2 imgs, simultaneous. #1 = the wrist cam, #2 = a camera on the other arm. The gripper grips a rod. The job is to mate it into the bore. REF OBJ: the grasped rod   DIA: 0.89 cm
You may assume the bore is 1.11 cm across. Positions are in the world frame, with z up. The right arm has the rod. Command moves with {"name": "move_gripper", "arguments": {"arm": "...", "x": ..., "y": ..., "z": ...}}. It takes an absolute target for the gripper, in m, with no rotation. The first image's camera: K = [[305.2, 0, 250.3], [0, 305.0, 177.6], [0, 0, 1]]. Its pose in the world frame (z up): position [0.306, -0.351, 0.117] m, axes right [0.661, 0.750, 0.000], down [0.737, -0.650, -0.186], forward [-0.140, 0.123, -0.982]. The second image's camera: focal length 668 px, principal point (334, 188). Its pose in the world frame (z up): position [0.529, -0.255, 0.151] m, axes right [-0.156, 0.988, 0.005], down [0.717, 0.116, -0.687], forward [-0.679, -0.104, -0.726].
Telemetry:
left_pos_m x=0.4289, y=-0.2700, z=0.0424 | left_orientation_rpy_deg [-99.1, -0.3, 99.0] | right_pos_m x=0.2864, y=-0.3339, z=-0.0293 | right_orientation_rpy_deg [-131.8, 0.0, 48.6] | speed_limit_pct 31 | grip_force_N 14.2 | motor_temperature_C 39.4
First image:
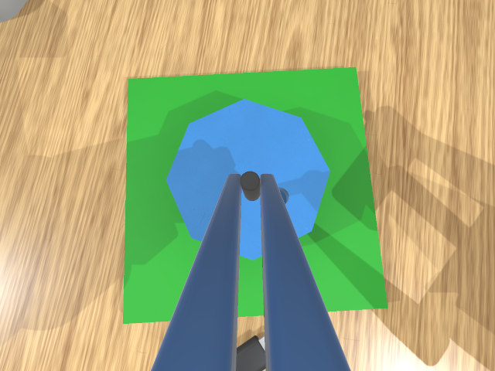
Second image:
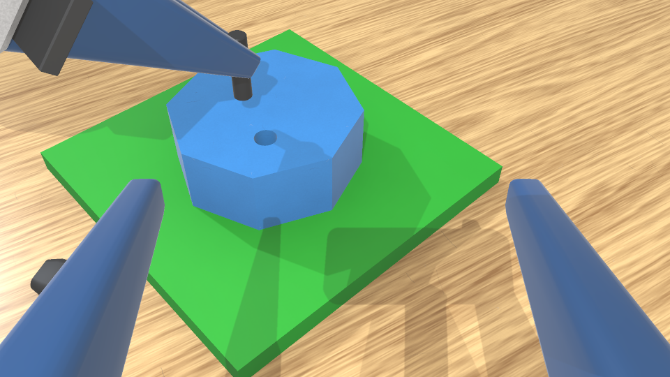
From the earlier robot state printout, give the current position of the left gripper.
x=0.4289, y=-0.2700, z=0.0424
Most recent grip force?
14.2 N
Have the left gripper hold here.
{"name": "move_gripper", "arguments": {"arm": "left", "x": 0.4289, "y": -0.2700, "z": 0.0424}}
